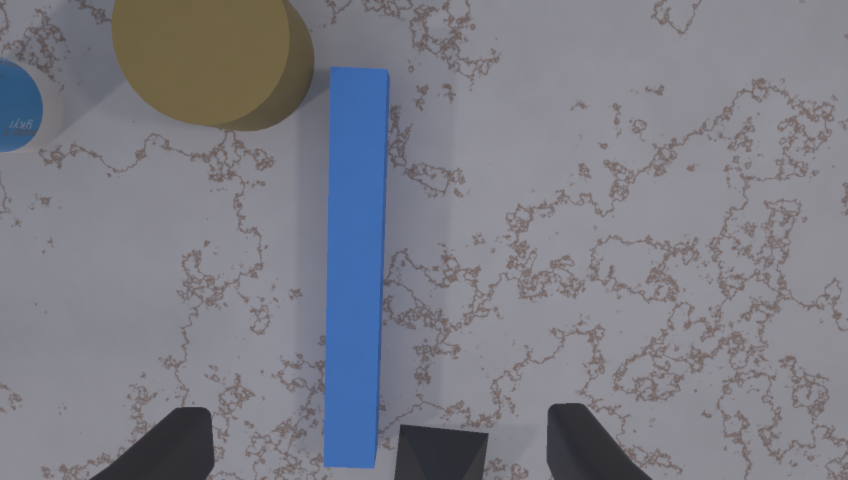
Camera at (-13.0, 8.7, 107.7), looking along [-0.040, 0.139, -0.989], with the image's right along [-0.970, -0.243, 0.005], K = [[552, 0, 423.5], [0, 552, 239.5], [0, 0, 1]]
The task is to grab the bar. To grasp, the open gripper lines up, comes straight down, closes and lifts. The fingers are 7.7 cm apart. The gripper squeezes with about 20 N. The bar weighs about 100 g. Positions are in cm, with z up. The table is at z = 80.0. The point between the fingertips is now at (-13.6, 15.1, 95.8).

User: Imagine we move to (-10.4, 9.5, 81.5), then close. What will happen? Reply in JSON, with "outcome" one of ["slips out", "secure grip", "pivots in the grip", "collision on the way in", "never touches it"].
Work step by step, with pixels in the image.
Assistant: Open fingertips: (280, 162) and (444, 160)
Their height above the table: 1.5 cm
Way in: clear.
The fingers overlap it by 0.9 cm from their tips.
Width at the pads: 2.5 cm
Once gripped, the pads press on it head-on.
Weight: about 100 g
Center of mass: (356, 273), 5.5 cm horizontally from the middle of where it's gripped
The pads can hold that.
Answer: {"outcome": "secure grip"}

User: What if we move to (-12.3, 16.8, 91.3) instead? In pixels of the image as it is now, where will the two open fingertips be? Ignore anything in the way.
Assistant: (216, 404) and (460, 402)

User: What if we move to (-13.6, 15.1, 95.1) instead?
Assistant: (223, 426) and (540, 423)

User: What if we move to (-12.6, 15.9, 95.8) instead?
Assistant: (162, 457) and (494, 454)

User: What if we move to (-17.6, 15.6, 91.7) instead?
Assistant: (387, 414) and (637, 411)
